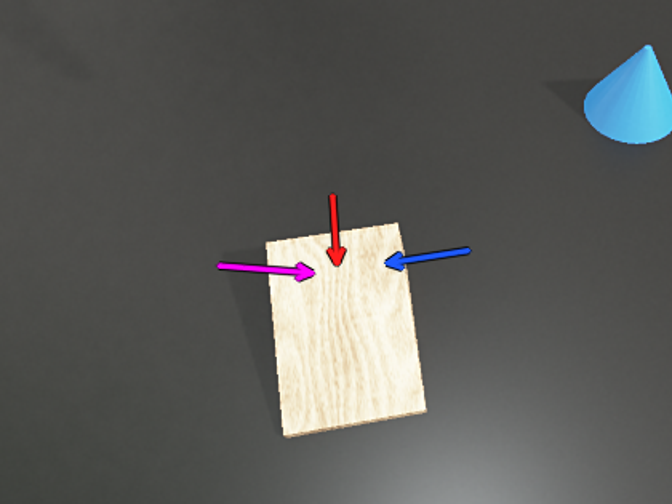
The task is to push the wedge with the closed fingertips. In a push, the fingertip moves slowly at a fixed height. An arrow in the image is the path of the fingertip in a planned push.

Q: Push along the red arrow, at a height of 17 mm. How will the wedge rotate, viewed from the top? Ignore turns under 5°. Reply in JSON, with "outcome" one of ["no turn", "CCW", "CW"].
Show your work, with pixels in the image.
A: The push goes from (332, 196) to (337, 262).
In the image, it goes mostly down.
The center of mass is at (345, 309). Projected to the push's height, it's at (339, 296).
The push's line passes through the center of mass.
Pushing down, through the center of mass, slides it with almost no turn.
Answer: {"outcome": "no turn"}
